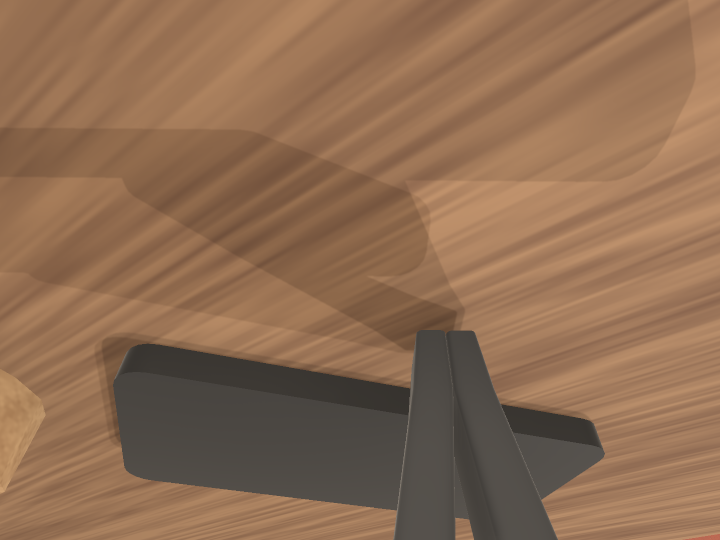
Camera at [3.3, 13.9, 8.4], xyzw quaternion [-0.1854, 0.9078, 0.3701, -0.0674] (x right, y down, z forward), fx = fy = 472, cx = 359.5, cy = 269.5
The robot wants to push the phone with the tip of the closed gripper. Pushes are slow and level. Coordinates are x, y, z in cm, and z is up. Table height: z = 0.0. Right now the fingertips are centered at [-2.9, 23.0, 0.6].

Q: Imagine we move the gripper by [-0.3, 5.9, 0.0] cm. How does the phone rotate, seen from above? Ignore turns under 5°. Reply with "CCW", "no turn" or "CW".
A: no turn

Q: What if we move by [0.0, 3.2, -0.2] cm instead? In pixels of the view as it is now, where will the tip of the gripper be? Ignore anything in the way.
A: [392, 399]
